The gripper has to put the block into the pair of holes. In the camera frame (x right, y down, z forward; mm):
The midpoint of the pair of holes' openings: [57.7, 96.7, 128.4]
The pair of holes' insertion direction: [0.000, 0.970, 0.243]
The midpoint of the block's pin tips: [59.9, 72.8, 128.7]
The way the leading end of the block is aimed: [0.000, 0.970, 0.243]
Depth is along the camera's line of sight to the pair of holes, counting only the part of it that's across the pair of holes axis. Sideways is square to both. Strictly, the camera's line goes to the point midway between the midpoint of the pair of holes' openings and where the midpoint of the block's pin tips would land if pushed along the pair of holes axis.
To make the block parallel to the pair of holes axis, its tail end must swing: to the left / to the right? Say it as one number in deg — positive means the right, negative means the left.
0

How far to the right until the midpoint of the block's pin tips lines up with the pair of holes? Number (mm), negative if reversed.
1.1

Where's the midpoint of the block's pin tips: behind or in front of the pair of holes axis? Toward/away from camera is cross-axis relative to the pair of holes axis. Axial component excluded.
behind
